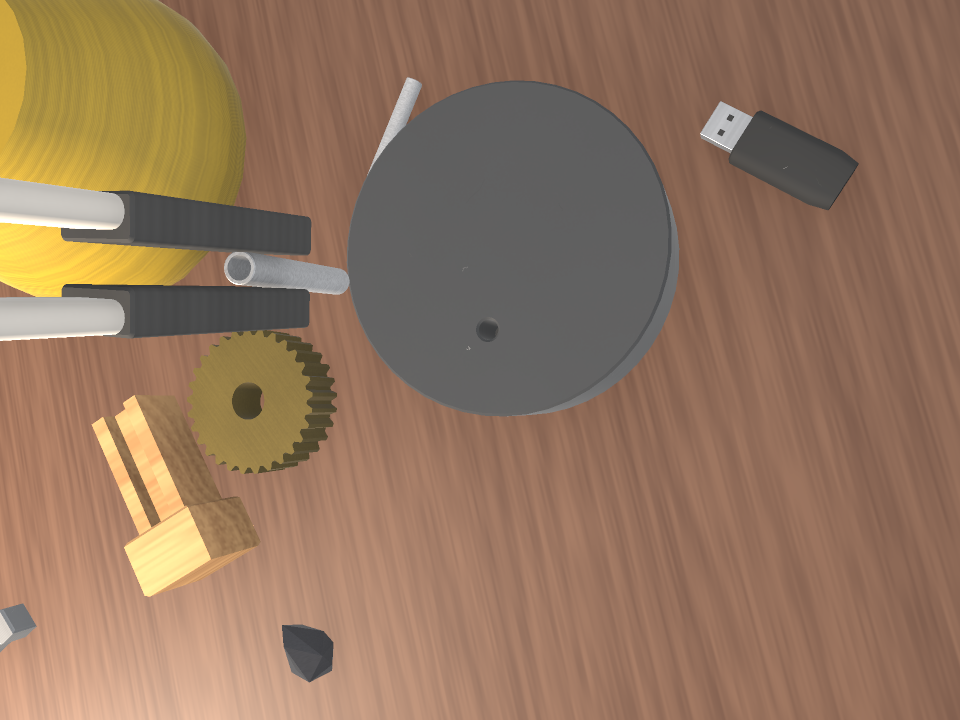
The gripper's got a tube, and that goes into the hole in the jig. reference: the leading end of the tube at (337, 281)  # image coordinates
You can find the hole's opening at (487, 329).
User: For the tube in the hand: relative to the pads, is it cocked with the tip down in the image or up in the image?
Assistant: Down

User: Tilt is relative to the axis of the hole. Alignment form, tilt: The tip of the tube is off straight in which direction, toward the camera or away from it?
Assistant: The tip is off straight by 7° away from the camera.

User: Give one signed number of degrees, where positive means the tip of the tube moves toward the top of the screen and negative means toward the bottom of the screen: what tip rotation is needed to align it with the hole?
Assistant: -3

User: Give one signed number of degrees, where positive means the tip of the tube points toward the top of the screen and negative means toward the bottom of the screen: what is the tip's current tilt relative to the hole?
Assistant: 3

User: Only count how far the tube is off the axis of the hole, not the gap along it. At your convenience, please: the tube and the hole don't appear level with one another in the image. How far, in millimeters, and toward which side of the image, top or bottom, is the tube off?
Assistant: Toward the top, 1.0 mm

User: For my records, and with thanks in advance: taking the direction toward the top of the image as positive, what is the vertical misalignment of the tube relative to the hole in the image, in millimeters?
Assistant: +1.0 mm

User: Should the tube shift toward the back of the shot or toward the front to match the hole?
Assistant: Toward the front

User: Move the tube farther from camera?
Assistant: No

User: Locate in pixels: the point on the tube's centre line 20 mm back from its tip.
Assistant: (300, 276)

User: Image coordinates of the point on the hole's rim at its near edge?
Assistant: (497, 332)

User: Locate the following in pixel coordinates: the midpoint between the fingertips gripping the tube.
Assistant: (279, 271)

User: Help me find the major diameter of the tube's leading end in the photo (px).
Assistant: 26

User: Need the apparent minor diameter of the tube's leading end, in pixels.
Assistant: 24

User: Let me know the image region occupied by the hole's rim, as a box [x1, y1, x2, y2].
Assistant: [478, 319, 497, 339]

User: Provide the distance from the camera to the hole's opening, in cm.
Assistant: 25.4 cm

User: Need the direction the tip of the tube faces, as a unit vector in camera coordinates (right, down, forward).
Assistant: [0.21, -0.04, 0.98]

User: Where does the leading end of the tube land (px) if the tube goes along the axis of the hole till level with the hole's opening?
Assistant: (446, 314)

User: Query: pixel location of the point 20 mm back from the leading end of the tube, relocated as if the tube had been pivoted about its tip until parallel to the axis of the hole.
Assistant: (291, 267)

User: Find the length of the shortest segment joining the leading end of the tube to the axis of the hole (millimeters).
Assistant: 14.8
